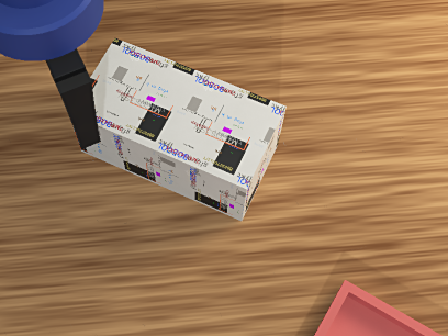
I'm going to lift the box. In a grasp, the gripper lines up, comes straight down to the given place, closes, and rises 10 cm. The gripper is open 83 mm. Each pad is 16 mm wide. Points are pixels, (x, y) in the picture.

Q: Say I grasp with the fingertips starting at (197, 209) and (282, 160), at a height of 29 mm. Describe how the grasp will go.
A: It slips out as the fingers close.
